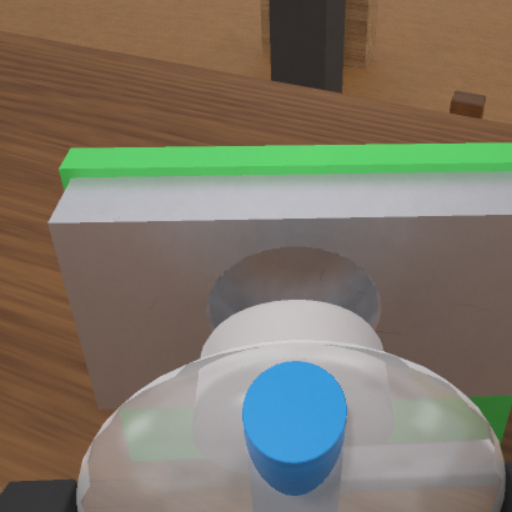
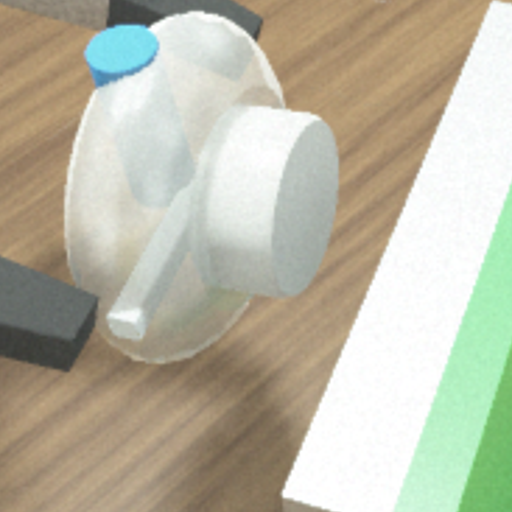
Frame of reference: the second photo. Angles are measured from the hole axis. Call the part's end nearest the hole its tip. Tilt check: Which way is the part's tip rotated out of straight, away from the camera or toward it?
The tip is rotated 5° toward the camera.
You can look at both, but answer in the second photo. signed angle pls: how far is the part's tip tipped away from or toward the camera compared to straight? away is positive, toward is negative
-5°
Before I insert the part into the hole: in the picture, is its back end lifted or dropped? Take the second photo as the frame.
Dropped
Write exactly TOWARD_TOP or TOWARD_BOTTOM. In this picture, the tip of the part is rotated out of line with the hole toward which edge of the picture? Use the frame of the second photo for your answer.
TOWARD_TOP
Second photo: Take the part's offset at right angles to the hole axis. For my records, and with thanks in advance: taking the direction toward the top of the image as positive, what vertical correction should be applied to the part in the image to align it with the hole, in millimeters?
-6 mm
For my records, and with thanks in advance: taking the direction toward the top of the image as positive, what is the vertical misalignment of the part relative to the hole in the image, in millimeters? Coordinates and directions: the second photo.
+6 mm
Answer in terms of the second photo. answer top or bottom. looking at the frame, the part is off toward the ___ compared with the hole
top
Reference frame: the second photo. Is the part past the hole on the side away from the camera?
No
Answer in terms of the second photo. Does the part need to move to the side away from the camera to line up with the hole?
Yes
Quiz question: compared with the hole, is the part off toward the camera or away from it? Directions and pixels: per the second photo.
Toward it
